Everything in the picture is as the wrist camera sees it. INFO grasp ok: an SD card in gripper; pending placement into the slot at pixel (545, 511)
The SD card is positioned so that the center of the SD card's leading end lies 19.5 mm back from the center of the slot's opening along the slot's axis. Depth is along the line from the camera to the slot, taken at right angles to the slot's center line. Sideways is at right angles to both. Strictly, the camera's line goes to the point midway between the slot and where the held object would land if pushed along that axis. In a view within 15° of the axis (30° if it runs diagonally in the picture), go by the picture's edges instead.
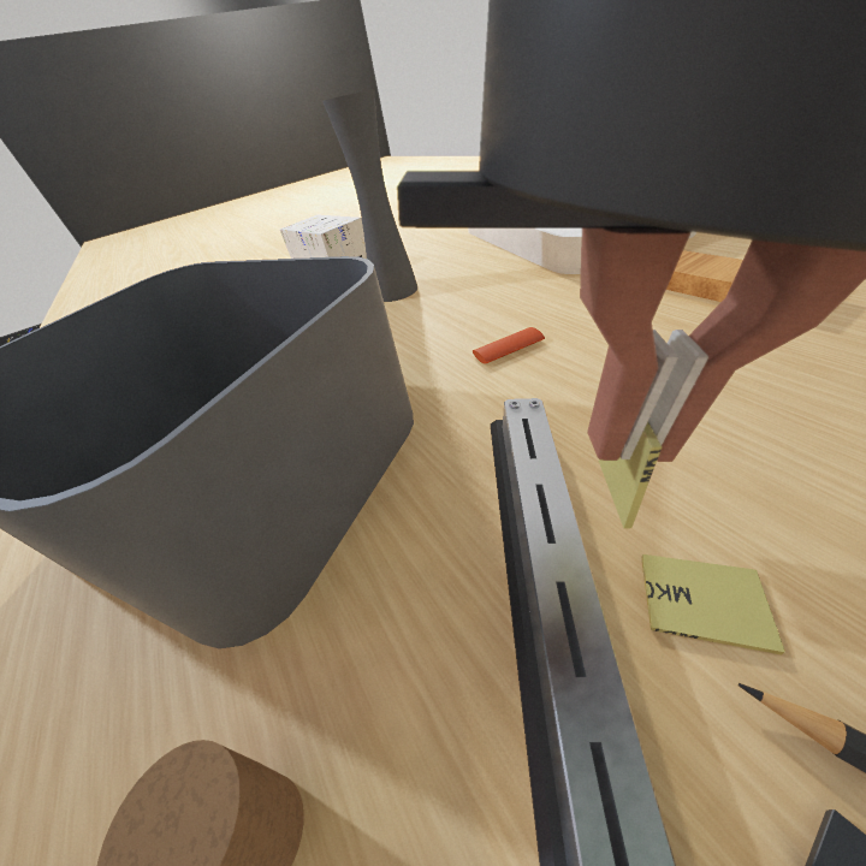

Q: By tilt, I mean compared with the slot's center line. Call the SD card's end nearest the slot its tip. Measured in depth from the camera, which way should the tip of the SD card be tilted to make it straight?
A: Toward the camera
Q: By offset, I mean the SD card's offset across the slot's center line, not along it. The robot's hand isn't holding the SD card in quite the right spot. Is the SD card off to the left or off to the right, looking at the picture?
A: It's off to the right.
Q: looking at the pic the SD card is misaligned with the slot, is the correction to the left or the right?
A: to the left
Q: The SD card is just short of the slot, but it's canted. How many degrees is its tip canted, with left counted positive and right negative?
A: -4°
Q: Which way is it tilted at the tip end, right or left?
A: right
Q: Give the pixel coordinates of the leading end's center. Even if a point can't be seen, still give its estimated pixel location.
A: [613, 492]
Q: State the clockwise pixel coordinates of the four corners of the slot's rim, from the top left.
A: [535, 484], [542, 484], [556, 543], [547, 543]
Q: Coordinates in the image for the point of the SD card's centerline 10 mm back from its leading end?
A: [619, 470]
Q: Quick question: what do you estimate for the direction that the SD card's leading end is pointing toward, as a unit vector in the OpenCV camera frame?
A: [0.16, 0.71, 0.69]
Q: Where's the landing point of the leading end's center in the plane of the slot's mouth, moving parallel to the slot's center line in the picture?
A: [598, 530]
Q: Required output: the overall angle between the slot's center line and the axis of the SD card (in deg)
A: 5°
